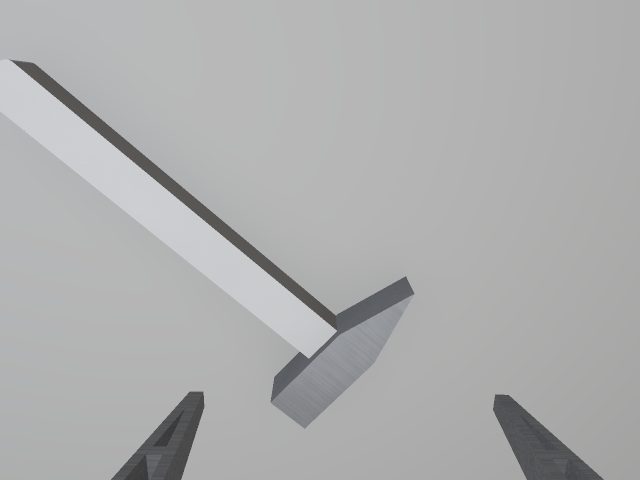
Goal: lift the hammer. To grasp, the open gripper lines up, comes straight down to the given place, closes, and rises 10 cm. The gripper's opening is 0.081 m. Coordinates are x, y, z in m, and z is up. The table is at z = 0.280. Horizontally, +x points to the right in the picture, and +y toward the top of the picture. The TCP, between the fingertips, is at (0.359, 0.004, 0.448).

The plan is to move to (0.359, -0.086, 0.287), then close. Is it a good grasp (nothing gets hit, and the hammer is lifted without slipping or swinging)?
No

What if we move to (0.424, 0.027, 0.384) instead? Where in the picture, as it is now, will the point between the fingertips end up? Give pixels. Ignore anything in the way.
(503, 252)

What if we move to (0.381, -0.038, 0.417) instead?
(400, 447)

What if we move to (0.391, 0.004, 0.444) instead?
(457, 391)

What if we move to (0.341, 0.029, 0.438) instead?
(282, 303)
